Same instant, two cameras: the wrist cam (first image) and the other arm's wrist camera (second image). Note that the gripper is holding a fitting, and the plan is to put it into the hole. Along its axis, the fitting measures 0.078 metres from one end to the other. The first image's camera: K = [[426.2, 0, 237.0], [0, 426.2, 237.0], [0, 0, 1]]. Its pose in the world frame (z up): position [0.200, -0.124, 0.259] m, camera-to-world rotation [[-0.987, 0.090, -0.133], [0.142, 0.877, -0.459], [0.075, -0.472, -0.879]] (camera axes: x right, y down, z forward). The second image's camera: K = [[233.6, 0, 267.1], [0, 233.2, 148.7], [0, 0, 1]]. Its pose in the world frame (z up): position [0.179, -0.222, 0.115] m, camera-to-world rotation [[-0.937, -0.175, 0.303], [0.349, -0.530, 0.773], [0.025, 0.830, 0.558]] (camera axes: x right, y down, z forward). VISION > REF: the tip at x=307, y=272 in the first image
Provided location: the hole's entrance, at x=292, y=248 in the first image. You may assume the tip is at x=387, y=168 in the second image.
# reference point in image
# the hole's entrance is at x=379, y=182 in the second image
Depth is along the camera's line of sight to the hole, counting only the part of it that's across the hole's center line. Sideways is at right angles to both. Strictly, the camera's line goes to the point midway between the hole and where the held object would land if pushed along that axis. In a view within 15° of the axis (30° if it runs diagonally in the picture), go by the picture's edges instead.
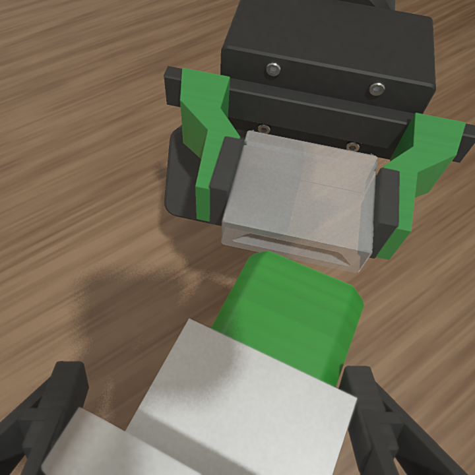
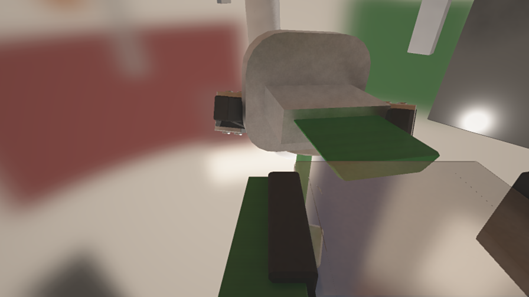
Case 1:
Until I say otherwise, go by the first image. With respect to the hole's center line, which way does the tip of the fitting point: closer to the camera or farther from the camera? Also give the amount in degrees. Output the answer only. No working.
1.3° farther

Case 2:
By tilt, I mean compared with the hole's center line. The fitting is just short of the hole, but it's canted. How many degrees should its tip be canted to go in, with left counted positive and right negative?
+13.6°

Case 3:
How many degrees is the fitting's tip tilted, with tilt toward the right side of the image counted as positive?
13.6°

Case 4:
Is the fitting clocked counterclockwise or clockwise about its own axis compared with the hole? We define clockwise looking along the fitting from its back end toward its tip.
Counterclockwise
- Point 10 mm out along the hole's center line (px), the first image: x=287, y=279
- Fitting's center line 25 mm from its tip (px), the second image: x=340, y=127
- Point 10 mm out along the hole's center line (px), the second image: x=364, y=159
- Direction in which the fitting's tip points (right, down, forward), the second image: [0.24, 0.51, -0.83]
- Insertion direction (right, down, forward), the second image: [0.00, 0.52, -0.85]
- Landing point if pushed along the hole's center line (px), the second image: x=399, y=185
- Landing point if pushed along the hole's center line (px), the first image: x=311, y=251
